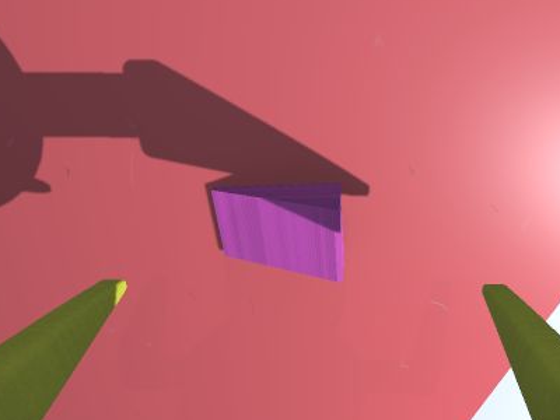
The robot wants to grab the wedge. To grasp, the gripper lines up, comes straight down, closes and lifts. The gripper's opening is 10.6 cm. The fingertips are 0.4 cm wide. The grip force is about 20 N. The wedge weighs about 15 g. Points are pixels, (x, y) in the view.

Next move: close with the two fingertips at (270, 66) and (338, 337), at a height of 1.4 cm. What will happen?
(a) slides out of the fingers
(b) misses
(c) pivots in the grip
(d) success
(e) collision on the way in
d
